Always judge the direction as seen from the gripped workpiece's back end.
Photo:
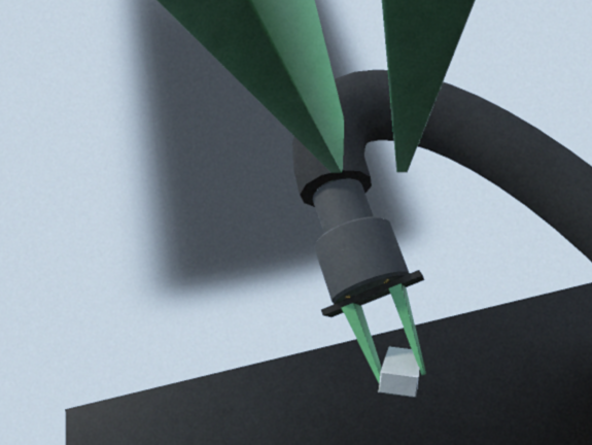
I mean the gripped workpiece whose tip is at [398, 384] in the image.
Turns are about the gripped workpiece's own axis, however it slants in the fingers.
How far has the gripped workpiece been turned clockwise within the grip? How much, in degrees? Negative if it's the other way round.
-29
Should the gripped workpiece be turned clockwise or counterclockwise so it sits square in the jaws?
Clockwise
